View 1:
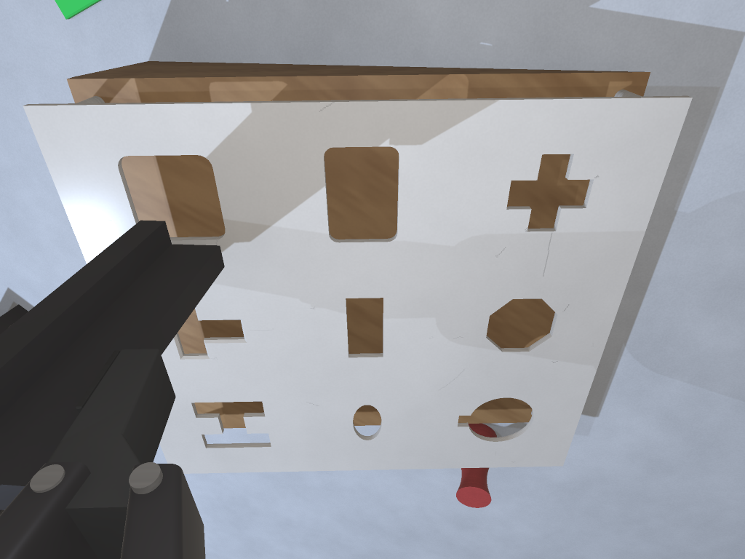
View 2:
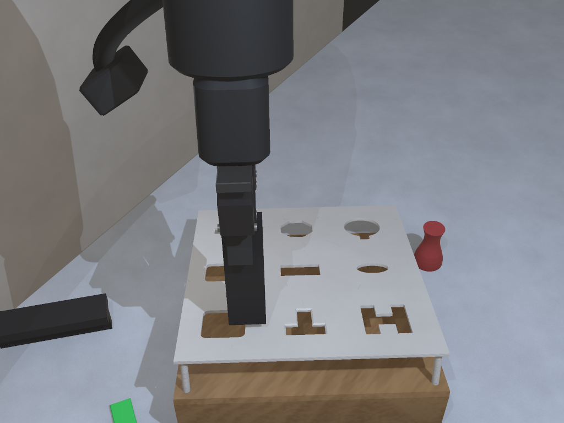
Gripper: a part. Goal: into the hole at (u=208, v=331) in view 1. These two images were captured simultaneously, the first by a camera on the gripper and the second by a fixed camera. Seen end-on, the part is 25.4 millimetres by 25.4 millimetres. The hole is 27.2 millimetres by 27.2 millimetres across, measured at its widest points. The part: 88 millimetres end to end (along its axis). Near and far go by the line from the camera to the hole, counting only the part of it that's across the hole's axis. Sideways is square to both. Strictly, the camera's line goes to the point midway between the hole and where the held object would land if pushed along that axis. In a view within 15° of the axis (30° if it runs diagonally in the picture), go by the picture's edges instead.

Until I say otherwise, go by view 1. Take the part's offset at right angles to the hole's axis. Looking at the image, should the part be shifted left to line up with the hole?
No

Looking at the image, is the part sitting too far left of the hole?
Yes

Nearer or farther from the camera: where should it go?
farther

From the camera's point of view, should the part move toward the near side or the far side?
Toward the far side.

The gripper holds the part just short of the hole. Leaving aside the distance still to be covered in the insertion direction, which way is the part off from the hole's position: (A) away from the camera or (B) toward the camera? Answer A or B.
B

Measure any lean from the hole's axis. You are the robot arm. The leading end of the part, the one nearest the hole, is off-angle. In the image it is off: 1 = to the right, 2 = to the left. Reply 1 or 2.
1

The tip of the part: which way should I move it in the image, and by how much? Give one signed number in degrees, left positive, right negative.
5°
